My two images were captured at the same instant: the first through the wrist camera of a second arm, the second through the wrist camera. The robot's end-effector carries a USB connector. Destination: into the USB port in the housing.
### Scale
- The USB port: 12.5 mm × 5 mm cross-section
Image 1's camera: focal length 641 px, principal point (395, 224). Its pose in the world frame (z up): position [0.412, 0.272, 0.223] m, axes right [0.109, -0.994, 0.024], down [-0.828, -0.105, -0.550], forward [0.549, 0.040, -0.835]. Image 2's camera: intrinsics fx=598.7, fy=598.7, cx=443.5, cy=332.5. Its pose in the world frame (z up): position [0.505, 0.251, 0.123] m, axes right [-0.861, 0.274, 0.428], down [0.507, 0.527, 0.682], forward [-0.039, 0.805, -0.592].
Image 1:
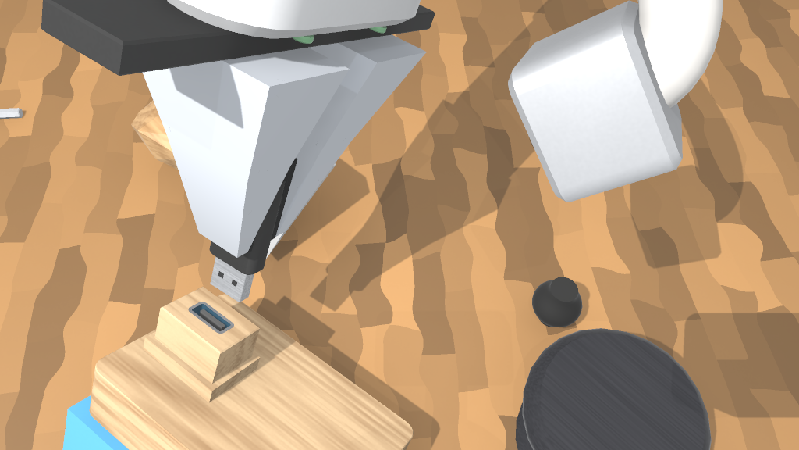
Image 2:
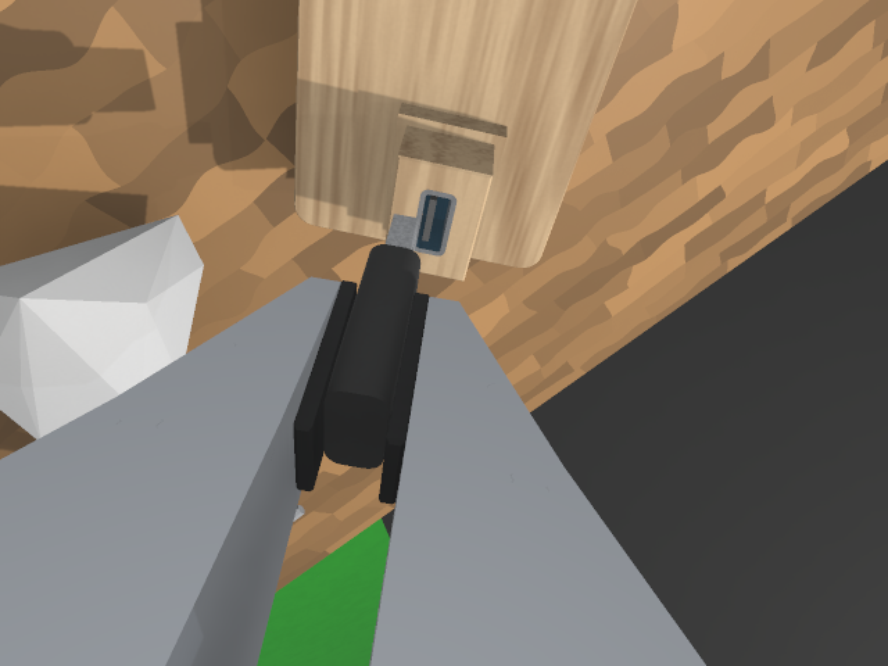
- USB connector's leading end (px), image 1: (229, 290)
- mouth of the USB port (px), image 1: (211, 317)
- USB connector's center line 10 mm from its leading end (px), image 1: (235, 264)
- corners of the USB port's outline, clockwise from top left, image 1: (190, 309), (202, 303), (231, 325), (220, 331)
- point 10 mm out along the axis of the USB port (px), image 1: (217, 292)
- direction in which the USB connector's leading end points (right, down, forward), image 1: [-0.30, 0.83, 0.46]
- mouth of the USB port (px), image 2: (433, 224)
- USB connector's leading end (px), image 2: (403, 242)
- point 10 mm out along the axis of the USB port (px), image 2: (428, 253)
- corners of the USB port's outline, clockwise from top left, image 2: (426, 193), (452, 199), (439, 252), (415, 247)
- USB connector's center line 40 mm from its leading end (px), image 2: (359, 415)
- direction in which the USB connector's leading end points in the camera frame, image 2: [0.10, -0.70, 0.71]
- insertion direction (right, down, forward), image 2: [0.08, -0.68, 0.73]
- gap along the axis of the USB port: 8.9 mm
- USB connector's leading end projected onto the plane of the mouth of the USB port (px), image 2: (409, 216)
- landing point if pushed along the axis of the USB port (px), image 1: (223, 312)
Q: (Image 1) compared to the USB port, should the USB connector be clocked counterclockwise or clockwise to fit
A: clockwise
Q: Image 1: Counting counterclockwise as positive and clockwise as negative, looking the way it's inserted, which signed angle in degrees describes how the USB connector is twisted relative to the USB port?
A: 3°
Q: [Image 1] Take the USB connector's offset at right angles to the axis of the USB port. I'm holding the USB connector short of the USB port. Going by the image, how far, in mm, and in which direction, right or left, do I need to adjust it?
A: 3.3 mm, left
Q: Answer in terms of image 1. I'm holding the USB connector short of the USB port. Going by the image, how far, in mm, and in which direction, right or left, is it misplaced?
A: 3.3 mm, right
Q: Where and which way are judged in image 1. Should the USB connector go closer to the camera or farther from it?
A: Closer
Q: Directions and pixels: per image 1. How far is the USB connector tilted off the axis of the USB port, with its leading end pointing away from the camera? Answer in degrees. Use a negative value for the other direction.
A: -2
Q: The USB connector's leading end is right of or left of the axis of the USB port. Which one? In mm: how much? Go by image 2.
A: left, 4.9 mm
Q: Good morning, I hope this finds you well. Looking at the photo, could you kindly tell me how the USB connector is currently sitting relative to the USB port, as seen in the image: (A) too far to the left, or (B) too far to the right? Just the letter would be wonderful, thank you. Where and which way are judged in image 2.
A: A
